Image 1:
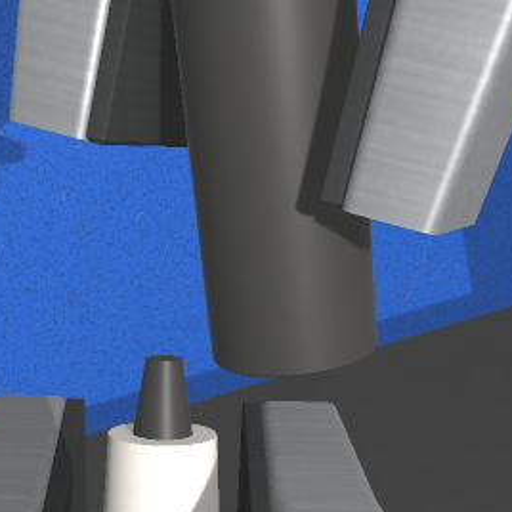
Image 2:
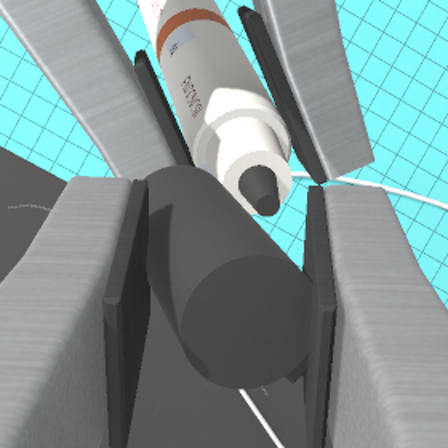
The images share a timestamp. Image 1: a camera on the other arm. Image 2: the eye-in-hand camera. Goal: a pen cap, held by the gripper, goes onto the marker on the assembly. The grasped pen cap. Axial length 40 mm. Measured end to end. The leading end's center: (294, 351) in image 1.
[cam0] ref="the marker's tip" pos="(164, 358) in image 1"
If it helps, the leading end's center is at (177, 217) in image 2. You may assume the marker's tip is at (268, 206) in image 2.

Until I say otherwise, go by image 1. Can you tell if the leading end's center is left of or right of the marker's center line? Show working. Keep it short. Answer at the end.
Leading end at (294, 351), marker at (164, 358)
Gap along the axis ≈ 2.0 mm
Pushed straight on, it lands at (293, 370)
Its miss has a component of 130.1 px right
Scale that way ≈ 9.68 px/mm
Offset = 130.1 / 9.68 = 13.4 mm
Answer: Right

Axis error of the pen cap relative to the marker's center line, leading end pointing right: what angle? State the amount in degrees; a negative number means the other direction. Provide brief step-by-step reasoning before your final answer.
Leading end at (294, 351)
30 mm back along its center line: (266, 38)
If it were straight, that would be at (308, 37)
The difference has a component of 43.6 px left
At about 10.75 px/mm, that's 43.6 / 10.75 = 4.1 mm
Its back end leans asin(4.1 / 30) = 8° that way, so its leading end points right
Answer: 8

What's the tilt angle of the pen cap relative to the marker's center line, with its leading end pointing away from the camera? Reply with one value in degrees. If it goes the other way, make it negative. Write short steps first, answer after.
If it were straight, the pen cap would be seen about 81° from end-on
It's seen about 72° from end-on
Its back end leans 81 - 72 = 9° closer to the camera, so its leading end points farther from the camera
Answer: 9

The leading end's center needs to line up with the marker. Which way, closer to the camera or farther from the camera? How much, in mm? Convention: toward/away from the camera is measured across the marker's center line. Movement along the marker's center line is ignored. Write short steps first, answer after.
Image 1: leading end at (294, 351), marker at (164, 358)
Image 2: leading end at (177, 217), marker at (268, 206)
Let g be the gap along the axis, d the offset away from image 1's camera, and s the offset to the right in image 1
s ≈ 13.4 mm
In image 1 it looks 1.0 mm out along the axis: 0.99 g + 0.17 d - 0.01 s = 1.0
In image 2 it looks -4.1 mm out along the axis: 0.51 g + 0.86 d - 0.05 s = -4.1
Solving: g = 2.0 mm, d = -5.2 mm
Answer: 5.2 mm farther
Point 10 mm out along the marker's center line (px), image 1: (165, 262)
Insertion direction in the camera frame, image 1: [-0.03, 0.97, 0.25]
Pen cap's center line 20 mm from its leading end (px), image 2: (209, 262)
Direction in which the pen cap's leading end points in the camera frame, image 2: [-0.29, -0.31, 0.91]
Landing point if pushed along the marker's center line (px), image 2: (176, 211)

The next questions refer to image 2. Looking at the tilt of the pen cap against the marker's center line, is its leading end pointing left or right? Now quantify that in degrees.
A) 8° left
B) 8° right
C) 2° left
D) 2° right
A

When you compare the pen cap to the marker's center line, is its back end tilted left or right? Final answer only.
Right
